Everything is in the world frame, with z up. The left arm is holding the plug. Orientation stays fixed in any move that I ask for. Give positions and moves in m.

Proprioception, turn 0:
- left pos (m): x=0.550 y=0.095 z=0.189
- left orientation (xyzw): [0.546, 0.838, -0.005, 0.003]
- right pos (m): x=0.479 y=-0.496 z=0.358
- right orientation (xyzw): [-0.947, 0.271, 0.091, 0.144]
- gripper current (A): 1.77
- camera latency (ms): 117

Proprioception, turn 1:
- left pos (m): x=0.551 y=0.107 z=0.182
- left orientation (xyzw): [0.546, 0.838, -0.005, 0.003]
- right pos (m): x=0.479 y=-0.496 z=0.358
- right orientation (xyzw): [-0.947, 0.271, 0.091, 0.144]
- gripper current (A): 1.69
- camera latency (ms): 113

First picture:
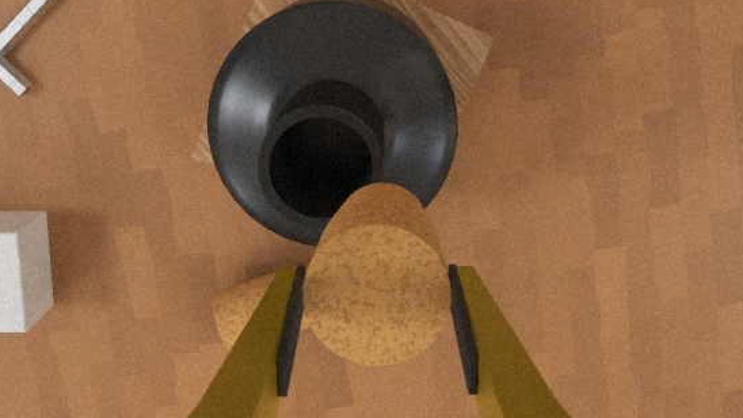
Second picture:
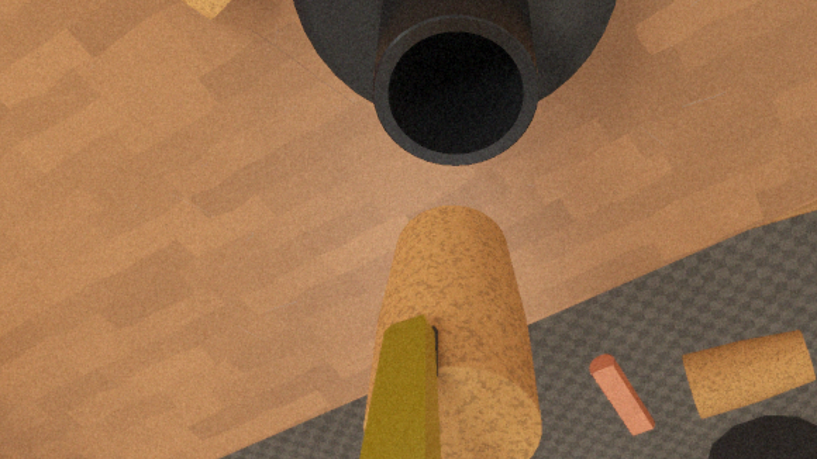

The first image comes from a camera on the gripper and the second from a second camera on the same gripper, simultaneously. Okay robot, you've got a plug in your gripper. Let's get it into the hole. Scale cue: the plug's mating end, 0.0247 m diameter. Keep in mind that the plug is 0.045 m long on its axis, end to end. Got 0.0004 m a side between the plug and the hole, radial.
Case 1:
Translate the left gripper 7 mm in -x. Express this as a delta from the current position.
x=-0.007 y=0.000 z=0.000
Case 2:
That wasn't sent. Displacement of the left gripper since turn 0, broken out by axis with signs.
x=0.001 y=0.012 z=-0.007
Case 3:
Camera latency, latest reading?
113 ms
